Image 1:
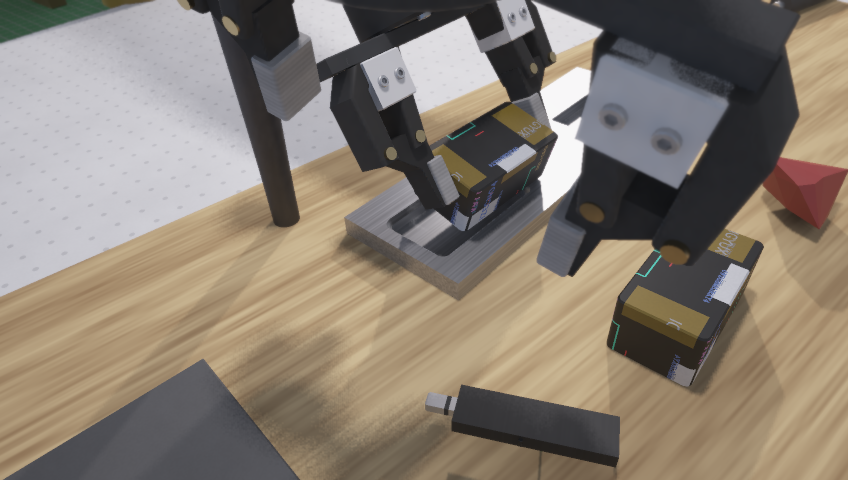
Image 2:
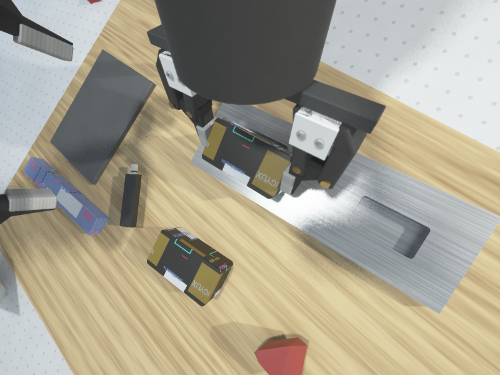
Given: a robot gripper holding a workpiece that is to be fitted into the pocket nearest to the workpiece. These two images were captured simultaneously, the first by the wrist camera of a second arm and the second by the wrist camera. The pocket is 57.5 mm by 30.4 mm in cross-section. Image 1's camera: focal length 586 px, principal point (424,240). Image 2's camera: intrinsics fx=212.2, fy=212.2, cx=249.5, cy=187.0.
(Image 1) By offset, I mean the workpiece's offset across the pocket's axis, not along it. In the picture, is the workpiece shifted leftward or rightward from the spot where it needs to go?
It's shifted rightward.
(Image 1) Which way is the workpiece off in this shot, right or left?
It's off to the right.
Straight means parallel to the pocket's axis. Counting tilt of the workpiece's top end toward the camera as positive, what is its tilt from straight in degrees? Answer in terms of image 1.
9°
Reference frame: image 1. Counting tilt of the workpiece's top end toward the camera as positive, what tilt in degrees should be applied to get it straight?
-9°
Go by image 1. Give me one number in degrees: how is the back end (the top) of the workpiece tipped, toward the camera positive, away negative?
+9°
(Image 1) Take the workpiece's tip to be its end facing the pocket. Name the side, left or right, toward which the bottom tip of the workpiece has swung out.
left
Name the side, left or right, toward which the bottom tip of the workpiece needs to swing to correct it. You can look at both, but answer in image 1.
right
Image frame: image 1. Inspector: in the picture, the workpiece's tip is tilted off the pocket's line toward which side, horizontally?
Left
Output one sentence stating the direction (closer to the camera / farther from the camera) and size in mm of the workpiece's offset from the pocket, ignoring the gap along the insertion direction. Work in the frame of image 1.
The workpiece is 9.7 mm farther from the camera.
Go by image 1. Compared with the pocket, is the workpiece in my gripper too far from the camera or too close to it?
It's too far from the camera.
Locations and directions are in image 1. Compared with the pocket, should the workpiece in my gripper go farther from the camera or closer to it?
It should go closer to the camera.
